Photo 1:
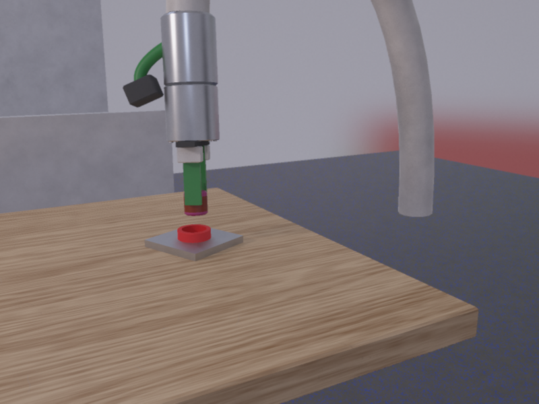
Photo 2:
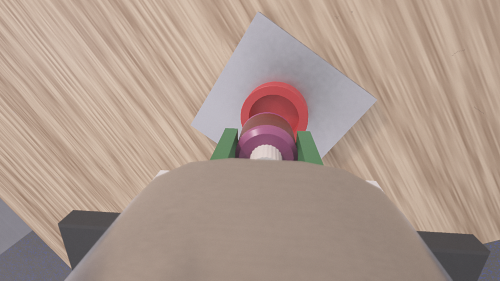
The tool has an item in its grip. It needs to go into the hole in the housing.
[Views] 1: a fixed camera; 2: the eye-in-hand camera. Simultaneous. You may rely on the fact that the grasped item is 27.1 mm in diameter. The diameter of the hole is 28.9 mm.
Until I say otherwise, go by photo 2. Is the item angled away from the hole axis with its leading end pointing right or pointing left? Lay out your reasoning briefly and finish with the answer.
Leading end at [267, 136]
20 mm back along its center line: [266, 152]
If it were straight, that would be at [260, 153]
The difference has a component of 4.7 px right
At about 2.23 px/mm, that's 4.7 / 2.23 = 2.1 mm
Its tail end leans asin(2.1 / 20) = 6° that way, so its leading end points left
So: left
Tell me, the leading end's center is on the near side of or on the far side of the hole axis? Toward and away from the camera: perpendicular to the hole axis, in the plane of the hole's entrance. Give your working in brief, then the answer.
Photo 2: leading end at [267, 136], hole at [273, 119]
Photo 1: leading end at [196, 214], hole at [194, 228]
Let g be the gap along the axis, d the offset away from photo 2's camera, and s the offset to the right in photo 2
s ≈ -0.1 mm
In photo 2 it looks 9.4 mm out along the axis: 0.34 g + 0.94 d = 9.4
In photo 1 it looks 16.5 mm out along the axis: 0.96 g - 0.14 d + 0.26 s = 16.5
Solving: g = 17.7 mm, d = 3.6 mm
So: far side
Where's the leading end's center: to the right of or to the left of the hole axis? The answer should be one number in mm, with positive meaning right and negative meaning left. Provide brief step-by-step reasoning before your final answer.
Leading end at [267, 136], hole at [273, 119]
Gap along the axis ≈ 17.7 mm
Pushed straight in, it lands at [271, 124]
Its miss has a component of 0.2 px left
Scale that way ≈ 1.74 px/mm
Offset = 0.2 / 1.74 = 0.1 mm
So: -0.1
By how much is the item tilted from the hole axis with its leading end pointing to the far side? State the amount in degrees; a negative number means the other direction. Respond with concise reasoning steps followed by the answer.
If it were straight, the item would be seen about 24° from end-on
It's seen about 21° from end-on
Its tail end leans 24 - 21 = 3° to the near side, so its leading end points to the far side
So: +3
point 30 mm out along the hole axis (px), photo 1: [193, 203]
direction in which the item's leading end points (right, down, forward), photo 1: [0.03, 0.99, 0.13]
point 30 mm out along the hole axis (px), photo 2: [266, 140]
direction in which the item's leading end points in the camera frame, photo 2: [0.07, -0.37, 0.93]
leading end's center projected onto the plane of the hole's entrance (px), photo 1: [196, 229]
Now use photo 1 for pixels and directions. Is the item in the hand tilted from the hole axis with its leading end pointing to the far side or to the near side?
near side
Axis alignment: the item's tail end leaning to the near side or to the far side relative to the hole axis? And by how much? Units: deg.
far side, 7 degrees
